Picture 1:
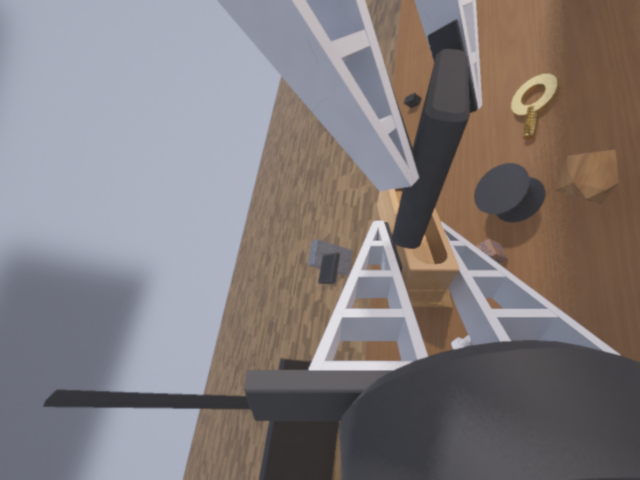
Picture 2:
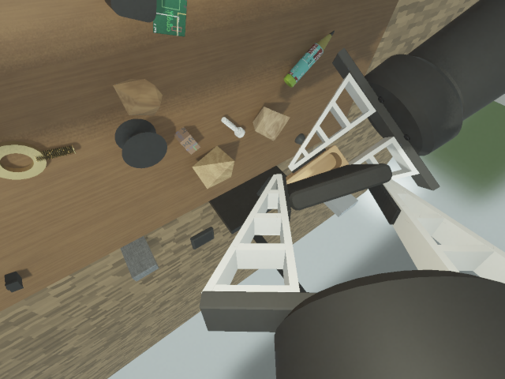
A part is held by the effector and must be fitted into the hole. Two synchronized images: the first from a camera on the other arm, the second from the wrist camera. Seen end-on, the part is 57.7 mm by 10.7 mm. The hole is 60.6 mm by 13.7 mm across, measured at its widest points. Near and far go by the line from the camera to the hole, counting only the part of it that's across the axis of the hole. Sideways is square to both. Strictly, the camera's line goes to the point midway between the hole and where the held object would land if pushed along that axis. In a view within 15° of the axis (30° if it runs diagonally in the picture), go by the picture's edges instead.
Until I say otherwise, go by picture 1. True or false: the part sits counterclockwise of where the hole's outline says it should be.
False.

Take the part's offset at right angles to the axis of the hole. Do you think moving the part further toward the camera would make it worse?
Yes

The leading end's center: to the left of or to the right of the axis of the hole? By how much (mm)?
2.3 mm left

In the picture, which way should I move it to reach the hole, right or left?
right

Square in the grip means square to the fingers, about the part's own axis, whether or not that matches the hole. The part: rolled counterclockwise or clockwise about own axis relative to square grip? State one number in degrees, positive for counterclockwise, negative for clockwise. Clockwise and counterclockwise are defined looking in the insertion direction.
18
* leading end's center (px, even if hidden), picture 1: [412, 201]
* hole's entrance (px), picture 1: [415, 210]
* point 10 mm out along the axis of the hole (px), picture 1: [421, 193]
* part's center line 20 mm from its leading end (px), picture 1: [425, 160]
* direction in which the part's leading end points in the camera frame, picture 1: [0.01, 0.68, 0.73]
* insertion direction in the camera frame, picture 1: [0.00, 0.67, 0.74]
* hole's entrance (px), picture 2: [308, 179]
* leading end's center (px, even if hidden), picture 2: [316, 181]
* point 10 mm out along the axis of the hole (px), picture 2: [311, 180]
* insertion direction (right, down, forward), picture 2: [0.02, -0.09, 1.00]
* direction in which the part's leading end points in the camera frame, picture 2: [0.02, -0.09, 1.00]
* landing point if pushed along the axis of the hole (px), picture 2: [314, 181]
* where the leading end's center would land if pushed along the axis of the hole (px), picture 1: [408, 215]

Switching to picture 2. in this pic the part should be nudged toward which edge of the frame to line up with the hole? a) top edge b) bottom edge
a

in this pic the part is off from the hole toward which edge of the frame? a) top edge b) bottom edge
b
